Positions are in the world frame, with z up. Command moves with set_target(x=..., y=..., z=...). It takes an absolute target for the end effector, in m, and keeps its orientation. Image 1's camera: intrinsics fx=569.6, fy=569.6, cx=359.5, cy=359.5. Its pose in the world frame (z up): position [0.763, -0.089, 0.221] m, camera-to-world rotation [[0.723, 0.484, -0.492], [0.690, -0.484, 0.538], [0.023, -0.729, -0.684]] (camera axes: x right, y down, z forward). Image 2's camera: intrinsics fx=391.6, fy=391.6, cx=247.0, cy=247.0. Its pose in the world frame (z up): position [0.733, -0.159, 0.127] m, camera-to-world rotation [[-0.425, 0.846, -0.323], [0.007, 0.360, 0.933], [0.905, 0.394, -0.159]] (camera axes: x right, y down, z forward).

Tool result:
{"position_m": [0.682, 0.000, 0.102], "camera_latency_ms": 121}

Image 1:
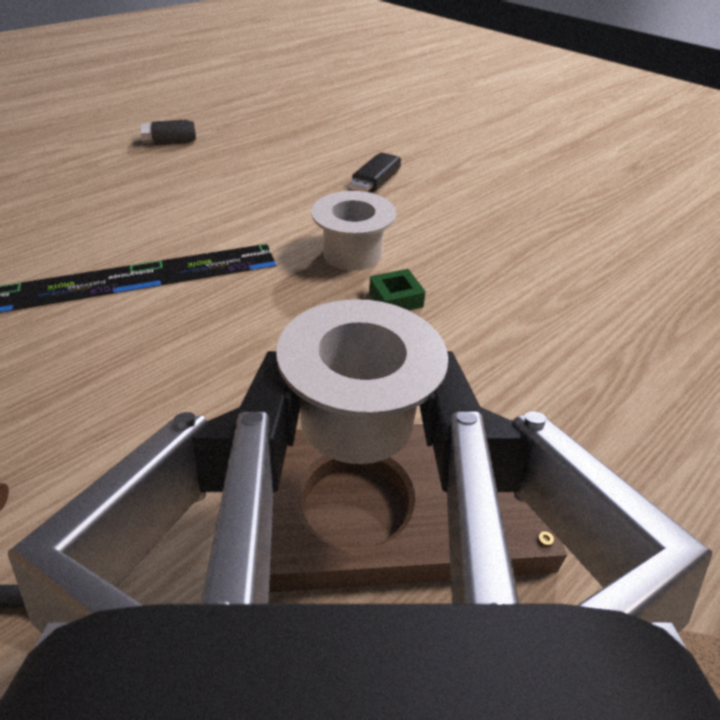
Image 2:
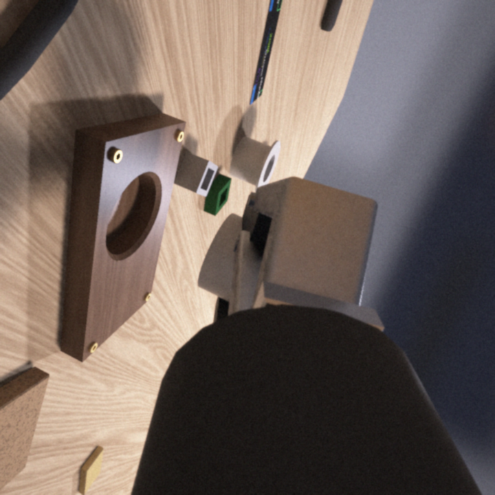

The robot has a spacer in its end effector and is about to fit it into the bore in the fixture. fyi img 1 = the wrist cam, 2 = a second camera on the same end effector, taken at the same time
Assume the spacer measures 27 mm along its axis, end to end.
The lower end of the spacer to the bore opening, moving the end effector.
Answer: set_target(x=0.683, y=-0.001, z=0.064)
